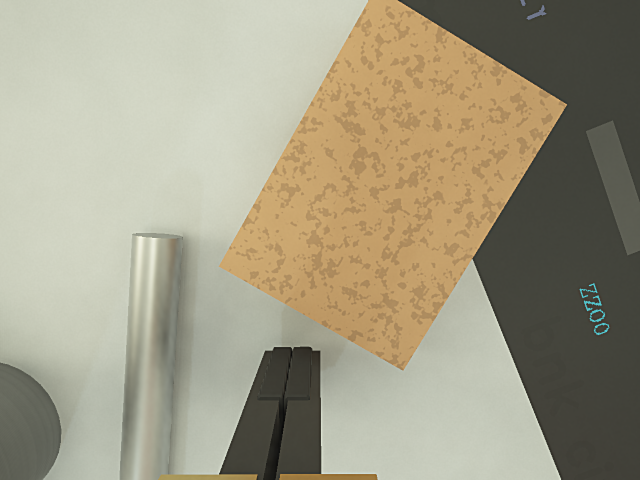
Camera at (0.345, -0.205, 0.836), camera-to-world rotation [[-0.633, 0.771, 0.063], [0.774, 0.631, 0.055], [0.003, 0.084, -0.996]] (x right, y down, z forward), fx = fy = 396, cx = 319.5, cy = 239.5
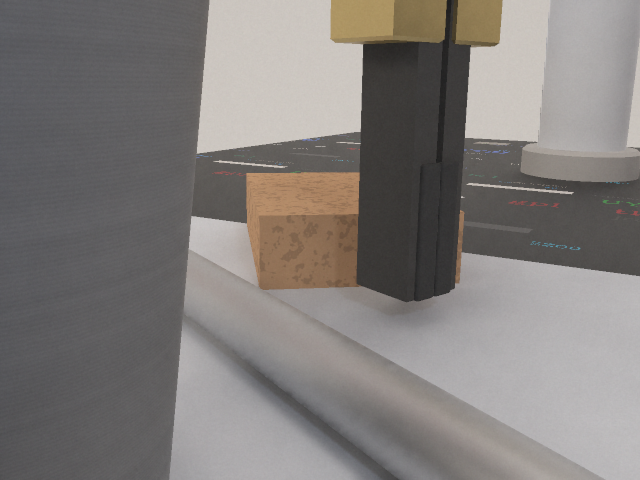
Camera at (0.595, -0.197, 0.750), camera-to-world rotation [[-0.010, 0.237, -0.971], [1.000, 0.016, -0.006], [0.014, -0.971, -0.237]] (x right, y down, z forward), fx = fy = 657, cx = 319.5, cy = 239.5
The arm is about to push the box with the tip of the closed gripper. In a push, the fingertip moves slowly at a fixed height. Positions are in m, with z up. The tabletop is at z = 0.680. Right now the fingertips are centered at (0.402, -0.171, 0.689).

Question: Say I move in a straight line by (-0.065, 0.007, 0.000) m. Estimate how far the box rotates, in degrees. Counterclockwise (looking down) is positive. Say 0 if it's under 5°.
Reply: 29

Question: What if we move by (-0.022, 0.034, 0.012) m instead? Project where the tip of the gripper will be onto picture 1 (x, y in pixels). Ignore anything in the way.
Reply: (404, 404)
